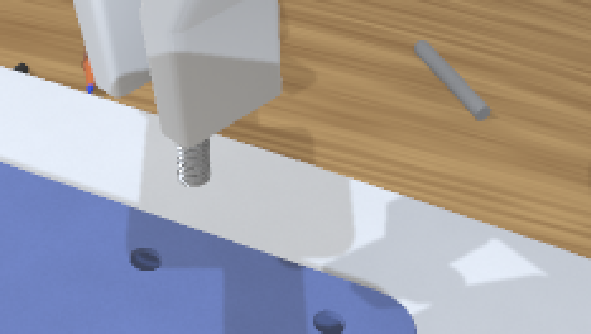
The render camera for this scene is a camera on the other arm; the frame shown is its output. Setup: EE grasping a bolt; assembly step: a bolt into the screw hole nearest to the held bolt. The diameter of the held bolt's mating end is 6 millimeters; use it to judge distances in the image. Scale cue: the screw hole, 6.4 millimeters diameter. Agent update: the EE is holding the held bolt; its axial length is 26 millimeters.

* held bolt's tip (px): [193, 177]
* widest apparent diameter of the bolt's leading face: 32 px
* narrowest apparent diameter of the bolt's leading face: 19 px
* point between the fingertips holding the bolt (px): [185, 86]
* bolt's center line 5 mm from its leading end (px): [193, 154]
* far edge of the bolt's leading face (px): [195, 168]
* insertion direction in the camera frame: [-0.09, 0.73, 0.67]
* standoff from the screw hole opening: 23.2 mm
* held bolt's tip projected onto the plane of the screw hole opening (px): [179, 266]
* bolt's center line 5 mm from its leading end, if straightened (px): [197, 156]
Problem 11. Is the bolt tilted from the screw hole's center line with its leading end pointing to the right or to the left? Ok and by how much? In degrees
right, 8.6°
